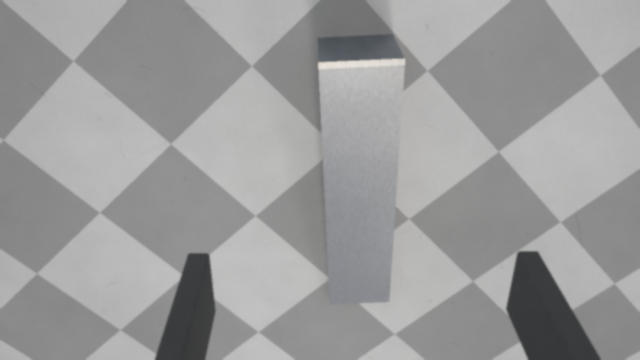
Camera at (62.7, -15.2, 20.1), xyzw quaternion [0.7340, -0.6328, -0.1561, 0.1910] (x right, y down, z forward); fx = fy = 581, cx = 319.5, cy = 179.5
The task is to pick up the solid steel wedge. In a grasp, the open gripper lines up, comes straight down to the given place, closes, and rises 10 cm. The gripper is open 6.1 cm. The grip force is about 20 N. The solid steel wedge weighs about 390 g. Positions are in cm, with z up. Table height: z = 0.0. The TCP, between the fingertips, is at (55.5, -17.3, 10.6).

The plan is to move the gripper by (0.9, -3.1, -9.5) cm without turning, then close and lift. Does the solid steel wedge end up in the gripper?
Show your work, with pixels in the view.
Open fingertips: (344, 96) and (520, 95)
Their height above the table: 1.1 cm
Way in: a finger hits the solid steel wedge at (336, 92).
Answer: No
